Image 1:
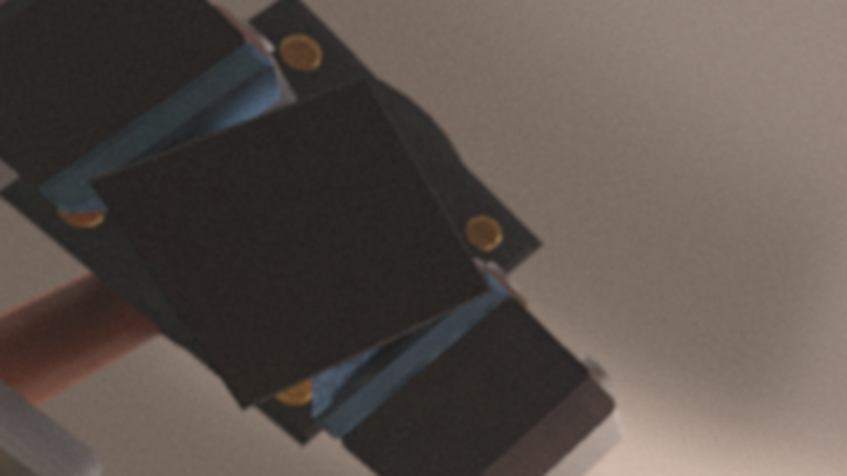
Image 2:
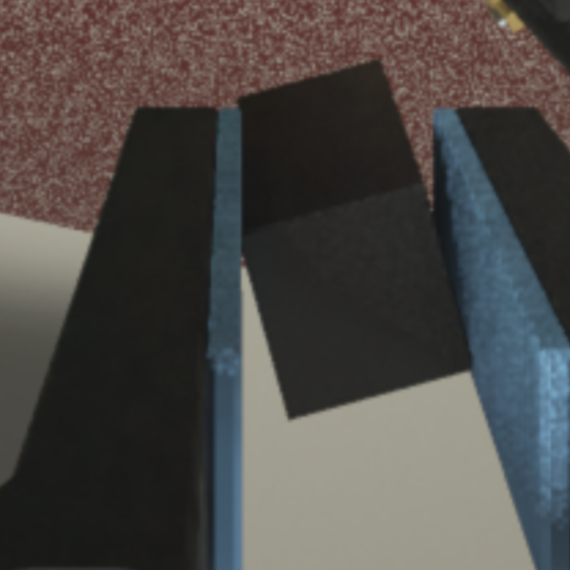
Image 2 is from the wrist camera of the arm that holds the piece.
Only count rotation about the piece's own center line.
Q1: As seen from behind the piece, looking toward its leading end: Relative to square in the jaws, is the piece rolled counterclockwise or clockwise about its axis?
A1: counterclockwise
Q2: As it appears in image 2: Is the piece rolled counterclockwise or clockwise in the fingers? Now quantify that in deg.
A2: counterclockwise, 15.3°
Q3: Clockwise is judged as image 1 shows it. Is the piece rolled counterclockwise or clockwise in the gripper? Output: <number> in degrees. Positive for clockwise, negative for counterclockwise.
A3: 15.3
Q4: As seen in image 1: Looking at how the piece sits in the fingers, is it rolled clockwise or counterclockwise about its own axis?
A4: clockwise
